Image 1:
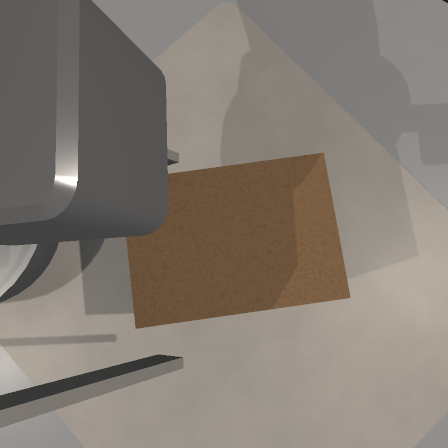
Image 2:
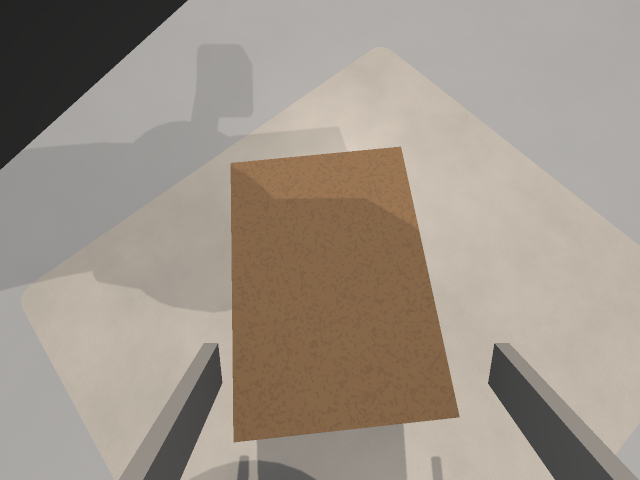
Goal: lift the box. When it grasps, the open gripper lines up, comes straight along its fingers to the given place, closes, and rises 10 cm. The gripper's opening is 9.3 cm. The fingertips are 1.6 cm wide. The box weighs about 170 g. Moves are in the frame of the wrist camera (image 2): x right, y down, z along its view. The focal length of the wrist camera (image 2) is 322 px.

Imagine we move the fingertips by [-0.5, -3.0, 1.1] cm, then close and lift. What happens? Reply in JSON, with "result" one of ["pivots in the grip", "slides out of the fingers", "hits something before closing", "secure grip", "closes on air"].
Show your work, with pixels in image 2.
Open fingertips: [216, 271] and [460, 271]
Their height above the table: 8.5 cm
Way in: clear.
The fingers overlap it by 0.7 cm from their tips.
Width at the pads: 7.4 cm
Once gripped, the pads press on it about 10° from head-on.
Weight: about 170 g
Center of mass: [328, 292]
The pads can hold that.
Answer: {"result": "secure grip"}
